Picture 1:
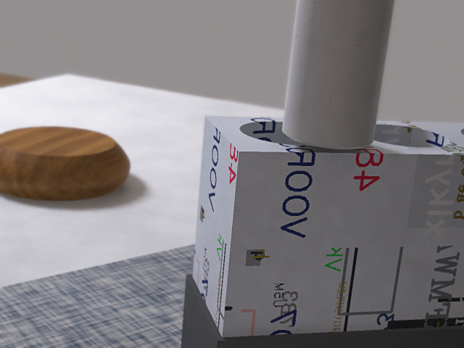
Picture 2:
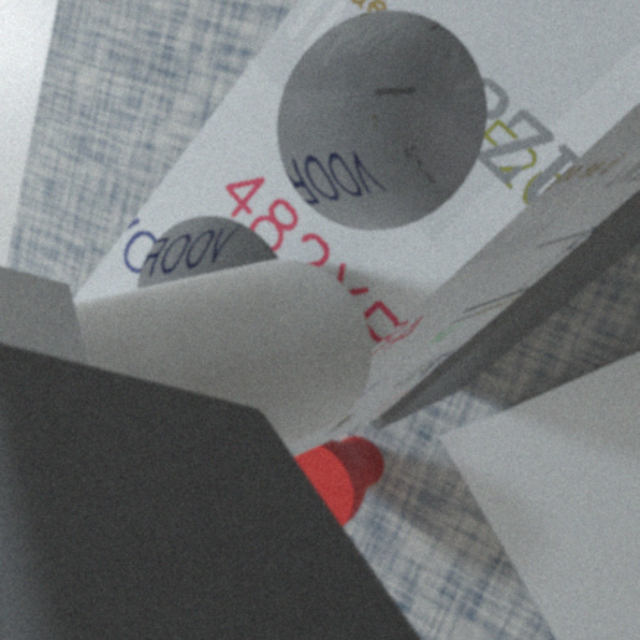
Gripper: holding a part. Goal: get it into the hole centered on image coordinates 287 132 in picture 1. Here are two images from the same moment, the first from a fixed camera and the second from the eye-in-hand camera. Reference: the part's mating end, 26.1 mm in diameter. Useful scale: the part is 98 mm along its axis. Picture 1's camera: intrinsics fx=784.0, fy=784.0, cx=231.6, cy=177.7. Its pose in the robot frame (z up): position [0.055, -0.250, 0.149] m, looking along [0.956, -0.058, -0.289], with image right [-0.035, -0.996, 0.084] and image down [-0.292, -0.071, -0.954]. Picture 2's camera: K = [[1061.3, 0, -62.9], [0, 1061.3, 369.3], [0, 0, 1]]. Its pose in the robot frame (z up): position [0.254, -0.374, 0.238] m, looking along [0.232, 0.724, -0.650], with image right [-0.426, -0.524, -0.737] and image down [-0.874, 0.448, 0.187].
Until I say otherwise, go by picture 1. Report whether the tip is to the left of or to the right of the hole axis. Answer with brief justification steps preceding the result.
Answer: Tip at (327, 138), hole at (287, 132)
Gap along the axis ≈ 2.0 mm
Pushed straight in, it lands at (326, 145)
Its miss has a component of 39.5 px to the right
Scale that way ≈ 3.42 px/mm
Offset = 39.5 / 3.42 = 11.5 mm
Final answer: right
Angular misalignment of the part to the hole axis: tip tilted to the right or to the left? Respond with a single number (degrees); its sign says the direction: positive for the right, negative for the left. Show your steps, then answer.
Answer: Tip at (327, 138)
30 mm back along its center line: (341, 32)
If it were straight, that would be at (340, 32)
The difference has a component of 1.2 px to the right
At about 3.66 px/mm, that's 1.2 / 3.66 = 0.3 mm
Its rear end leans asin(0.3 / 30) = 1° that way, so its tip points to the left
Final answer: -1
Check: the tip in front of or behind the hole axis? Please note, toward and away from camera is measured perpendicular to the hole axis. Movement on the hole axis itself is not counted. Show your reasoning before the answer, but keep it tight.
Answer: Picture 1: tip at (327, 138), hole at (287, 132)
Picture 2: tip at (289, 346), hole at (210, 307)
Let g be the gap along the axis, d the offset away from picture 1's camera, and s the offset to the right in picture 1
s ≈ 11.5 mm
In picture 1 it looks -0.4 mm out along the axis: 0.97 g + 0.23 d - 0.01 s = -0.4
In picture 2 it looks 8.5 mm across the axis (down is positive): -0.99 d - 0.15 s = 8.5
Solving: g = 2.2 mm, d = -10.3 mm
Final answer: in front
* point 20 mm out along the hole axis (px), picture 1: (295, 66)
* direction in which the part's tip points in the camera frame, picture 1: [-0.10, 0.95, 0.29]
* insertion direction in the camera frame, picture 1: [-0.08, 0.95, 0.29]
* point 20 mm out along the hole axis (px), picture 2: (132, 328)
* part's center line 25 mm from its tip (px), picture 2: (192, 377)
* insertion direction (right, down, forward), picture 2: [0.74, -0.19, 0.65]
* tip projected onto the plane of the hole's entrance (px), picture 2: (296, 343)
